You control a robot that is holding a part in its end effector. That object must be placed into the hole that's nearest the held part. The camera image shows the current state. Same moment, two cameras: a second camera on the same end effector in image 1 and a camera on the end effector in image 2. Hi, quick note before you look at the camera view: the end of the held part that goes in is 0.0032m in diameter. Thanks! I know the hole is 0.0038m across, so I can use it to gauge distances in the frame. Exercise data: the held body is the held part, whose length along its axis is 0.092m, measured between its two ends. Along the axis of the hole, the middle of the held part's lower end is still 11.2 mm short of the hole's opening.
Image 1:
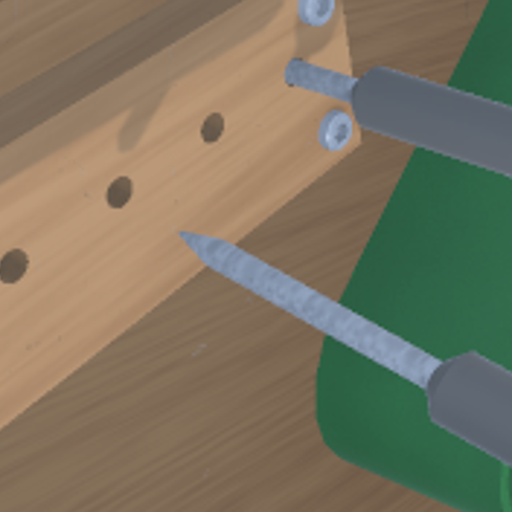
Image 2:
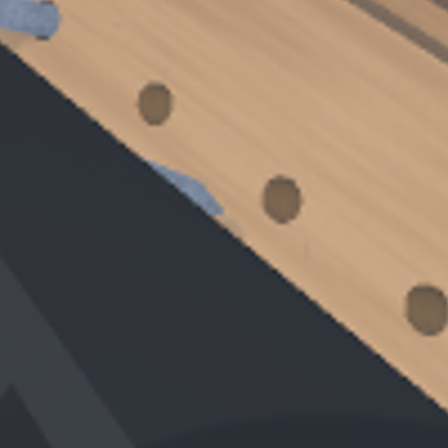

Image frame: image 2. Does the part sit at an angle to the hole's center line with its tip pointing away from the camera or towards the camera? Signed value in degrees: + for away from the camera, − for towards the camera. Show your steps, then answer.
If it were straight, the part would be seen about 35° from end-on
It's seen about 30° from end-on
Its back end leans 35 - 30 = 5° towards the camera, so its tip points away from the camera
Answer: 5

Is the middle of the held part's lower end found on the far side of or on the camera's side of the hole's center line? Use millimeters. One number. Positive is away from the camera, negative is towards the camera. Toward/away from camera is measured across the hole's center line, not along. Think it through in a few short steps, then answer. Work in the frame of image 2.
Image 2: tip at (220, 211), hole at (281, 199)
Image 1: tip at (180, 232), hole at (119, 192)
Let g be the gap along the axis, d the offset away from image 2's camera, and s the offset downward in image 2
s ≈ 1.7 mm
In image 2 it looks 4.4 mm out along the axis: 0.56 g + 0.83 d - 0.01 s = 4.4
In image 1 it looks 1.7 mm across the axis (down is positive): -0.96 d - 0.29 s = 1.7
Solving: g = 11.3 mm, d = -2.3 mm
Answer: -2.3
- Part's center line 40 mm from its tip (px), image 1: (494, 409)
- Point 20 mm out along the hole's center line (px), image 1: (265, 247)
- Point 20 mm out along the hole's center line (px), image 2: (128, 172)
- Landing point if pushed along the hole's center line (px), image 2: (304, 225)
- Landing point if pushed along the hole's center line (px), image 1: (99, 201)

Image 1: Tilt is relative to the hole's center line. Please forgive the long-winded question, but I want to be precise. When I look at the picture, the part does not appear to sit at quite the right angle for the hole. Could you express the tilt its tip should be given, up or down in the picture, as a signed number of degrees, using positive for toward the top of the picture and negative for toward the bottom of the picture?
-7°

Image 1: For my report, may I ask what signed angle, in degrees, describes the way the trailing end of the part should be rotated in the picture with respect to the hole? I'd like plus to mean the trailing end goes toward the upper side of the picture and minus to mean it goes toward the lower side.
+7°

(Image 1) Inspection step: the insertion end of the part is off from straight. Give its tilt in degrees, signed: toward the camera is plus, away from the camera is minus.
4°

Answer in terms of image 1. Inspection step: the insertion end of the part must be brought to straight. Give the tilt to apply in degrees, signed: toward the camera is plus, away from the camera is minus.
-4°
